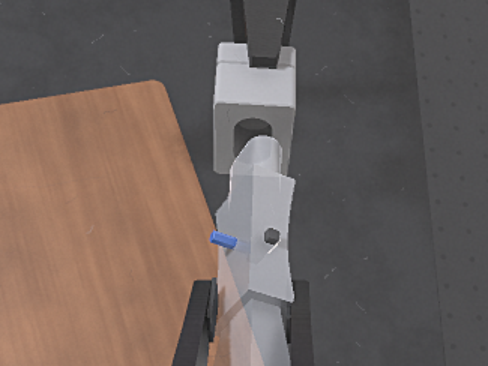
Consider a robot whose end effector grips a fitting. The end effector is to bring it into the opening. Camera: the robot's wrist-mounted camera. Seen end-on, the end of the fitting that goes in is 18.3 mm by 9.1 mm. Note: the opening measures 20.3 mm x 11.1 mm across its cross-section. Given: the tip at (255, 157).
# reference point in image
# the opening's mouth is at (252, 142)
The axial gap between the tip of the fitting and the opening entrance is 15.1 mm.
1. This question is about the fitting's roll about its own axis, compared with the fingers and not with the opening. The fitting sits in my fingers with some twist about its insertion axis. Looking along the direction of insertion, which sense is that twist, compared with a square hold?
Clockwise

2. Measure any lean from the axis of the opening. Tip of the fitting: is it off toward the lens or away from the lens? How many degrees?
Away from the lens, 3°

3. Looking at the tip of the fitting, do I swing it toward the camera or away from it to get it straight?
Toward

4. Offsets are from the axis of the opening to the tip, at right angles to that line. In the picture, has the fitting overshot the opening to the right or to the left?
It has overshot to the right.

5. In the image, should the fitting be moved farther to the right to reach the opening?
No

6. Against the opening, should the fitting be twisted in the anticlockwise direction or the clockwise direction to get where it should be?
anticlockwise

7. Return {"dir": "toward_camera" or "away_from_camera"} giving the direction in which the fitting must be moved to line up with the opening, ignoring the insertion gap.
{"dir": "away_from_camera"}

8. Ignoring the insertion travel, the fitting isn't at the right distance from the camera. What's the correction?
Move it farther from the camera.

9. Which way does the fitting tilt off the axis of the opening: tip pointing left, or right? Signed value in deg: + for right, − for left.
0

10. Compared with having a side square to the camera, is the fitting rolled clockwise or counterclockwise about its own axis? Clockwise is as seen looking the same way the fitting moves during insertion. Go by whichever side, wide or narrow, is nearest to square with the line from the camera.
clockwise
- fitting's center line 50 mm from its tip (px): (249, 320)
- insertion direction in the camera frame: [0.01, -0.85, 0.52]
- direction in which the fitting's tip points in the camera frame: [0.01, -0.82, 0.57]
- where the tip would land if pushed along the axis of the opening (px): (257, 114)
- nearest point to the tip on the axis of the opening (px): (250, 184)
